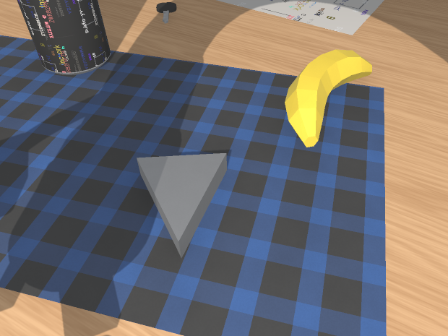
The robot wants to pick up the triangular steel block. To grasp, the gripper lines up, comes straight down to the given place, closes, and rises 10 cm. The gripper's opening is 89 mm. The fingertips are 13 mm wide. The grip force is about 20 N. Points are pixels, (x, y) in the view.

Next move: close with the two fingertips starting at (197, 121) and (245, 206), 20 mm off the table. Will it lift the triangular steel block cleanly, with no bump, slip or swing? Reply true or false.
false
